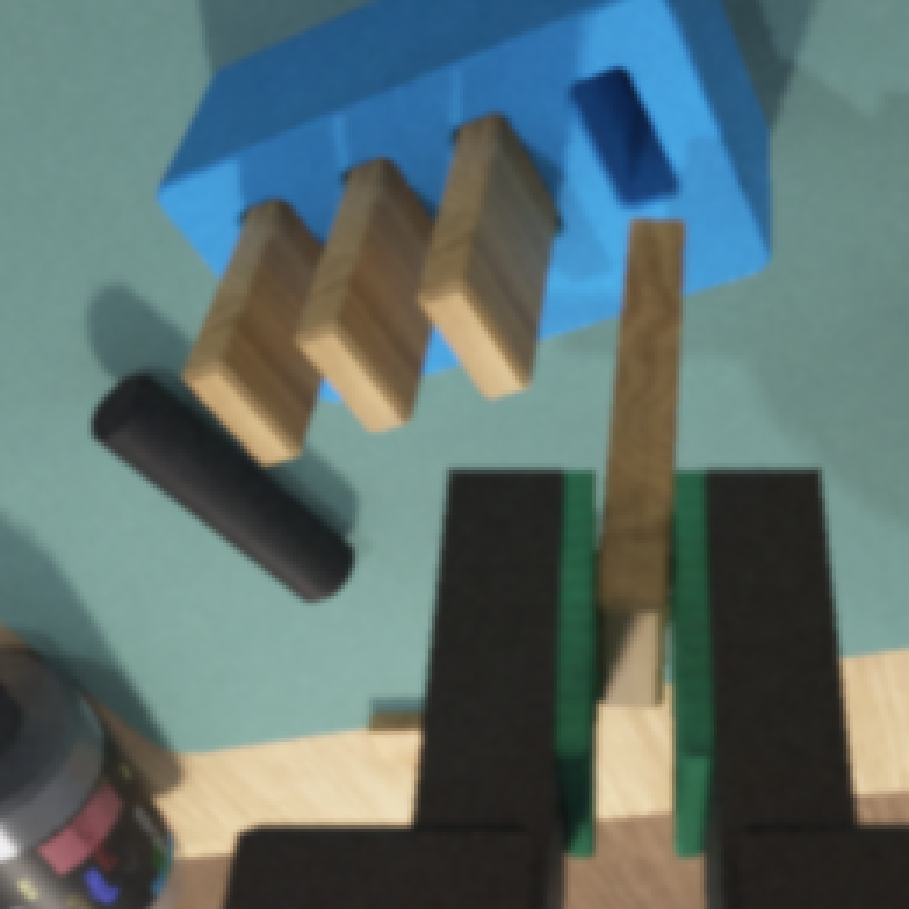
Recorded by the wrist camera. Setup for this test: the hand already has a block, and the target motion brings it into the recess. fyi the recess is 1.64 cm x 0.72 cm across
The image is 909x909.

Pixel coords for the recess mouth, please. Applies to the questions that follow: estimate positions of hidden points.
[625, 141]

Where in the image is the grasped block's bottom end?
[656, 275]

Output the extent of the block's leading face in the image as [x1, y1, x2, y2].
[636, 219, 678, 327]

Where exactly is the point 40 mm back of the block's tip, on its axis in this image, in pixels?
[636, 569]

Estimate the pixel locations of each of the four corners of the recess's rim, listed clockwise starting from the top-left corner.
[565, 88], [625, 65], [681, 190], [625, 209]

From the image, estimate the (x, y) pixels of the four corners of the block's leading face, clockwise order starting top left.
[636, 219], [678, 220], [674, 327], [636, 325]

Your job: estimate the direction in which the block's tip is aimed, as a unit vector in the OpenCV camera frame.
[0.05, -0.80, 0.60]

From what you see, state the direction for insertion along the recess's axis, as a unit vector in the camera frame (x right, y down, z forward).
[0.06, -0.80, 0.59]

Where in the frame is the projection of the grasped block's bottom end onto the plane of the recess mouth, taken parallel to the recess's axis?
[665, 166]

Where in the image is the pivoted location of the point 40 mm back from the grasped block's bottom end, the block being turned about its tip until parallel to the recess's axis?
[634, 569]

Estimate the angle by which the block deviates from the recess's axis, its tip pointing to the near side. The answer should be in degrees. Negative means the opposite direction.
0

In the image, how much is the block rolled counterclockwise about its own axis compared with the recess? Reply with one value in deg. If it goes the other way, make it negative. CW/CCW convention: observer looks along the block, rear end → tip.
-24

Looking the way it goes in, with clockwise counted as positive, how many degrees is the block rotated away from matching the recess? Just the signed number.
+24

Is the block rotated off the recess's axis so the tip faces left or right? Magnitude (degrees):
0 degrees

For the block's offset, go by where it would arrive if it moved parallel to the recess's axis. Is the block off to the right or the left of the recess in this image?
The right

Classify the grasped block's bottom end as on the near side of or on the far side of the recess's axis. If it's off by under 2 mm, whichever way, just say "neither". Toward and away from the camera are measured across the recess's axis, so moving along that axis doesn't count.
far side

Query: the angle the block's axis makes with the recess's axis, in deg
0 degrees
